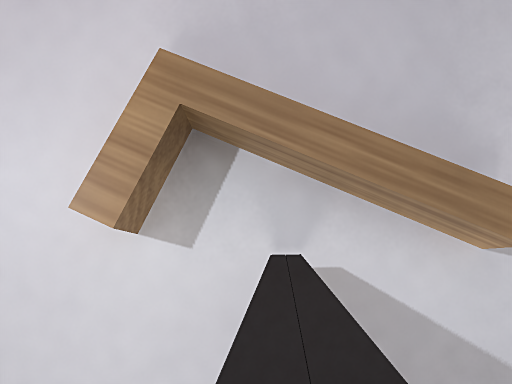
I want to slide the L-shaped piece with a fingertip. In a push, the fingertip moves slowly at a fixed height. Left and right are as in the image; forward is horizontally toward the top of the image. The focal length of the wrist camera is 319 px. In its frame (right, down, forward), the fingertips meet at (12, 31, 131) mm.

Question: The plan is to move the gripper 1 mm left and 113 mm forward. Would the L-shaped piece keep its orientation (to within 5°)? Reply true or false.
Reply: false
